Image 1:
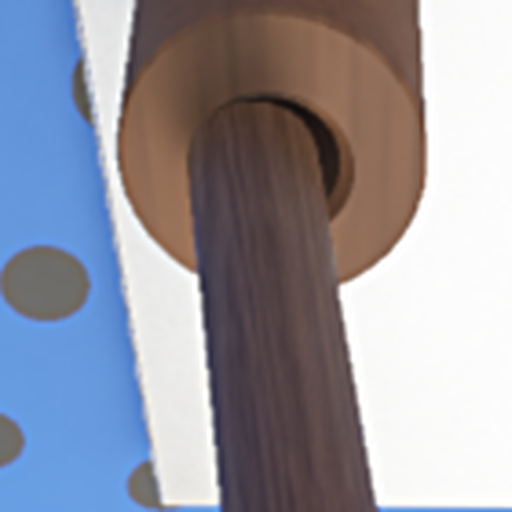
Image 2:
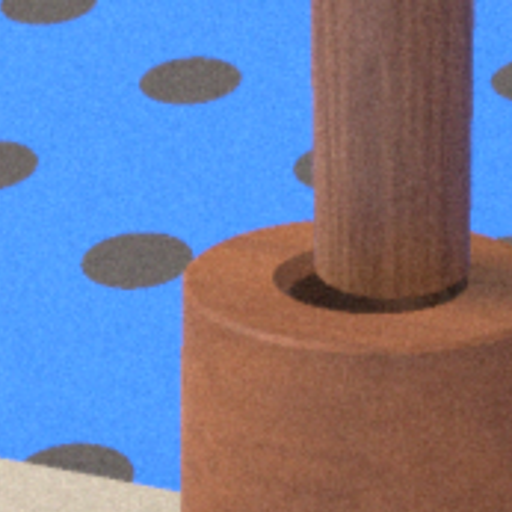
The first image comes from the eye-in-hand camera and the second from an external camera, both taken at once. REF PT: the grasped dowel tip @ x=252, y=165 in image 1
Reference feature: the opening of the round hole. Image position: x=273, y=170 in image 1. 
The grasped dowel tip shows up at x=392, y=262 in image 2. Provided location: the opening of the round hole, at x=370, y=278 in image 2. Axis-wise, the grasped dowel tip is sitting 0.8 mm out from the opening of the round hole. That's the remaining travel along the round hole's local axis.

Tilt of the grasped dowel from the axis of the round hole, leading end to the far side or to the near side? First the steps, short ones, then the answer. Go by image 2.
If it were straight, the grasped dowel would be seen about 70° from end-on
It's seen about 64° from end-on
Its back end leans 70 - 64 = 6° to the near side, so its leading end points to the far side
=> Far side
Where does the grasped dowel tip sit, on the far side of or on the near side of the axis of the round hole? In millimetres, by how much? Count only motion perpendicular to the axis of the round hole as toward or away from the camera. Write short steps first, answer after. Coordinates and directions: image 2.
Image 2: leading end at x=392, y=262, round hole at x=370, y=278
Image 1: leading end at x=252, y=165, round hole at x=273, y=170
Let g be the gap along the axis, d the offset away from image 2's camera, and s the offset to the right in image 2
s ≈ 1.5 mm
In image 2 it looks 1.2 mm out along the axis: 0.94 g + 0.35 d = 1.2
In image 1 it looks -1.8 mm across the axis (right is positive): -0.9 d - 0.43 s = -1.8
Solving: g = 0.8 mm, d = 1.3 mm
=> 1.3 mm to the far side
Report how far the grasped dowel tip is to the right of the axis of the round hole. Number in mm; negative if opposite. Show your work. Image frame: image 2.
Leading end at x=392, y=262, round hole at x=370, y=278
Gap along the axis ≈ 0.8 mm
Pushed straight in, it lands at x=391, y=273
Its miss has a component of 21.5 px right
Scale that way ≈ 14.25 px/mm
Offset = 21.5 / 14.25 = 1.5 mm
=> +1.5
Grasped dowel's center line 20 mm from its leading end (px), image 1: x=274, y=326
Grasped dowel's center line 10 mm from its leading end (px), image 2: x=392, y=130
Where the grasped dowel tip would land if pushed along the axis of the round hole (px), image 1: x=252, y=159
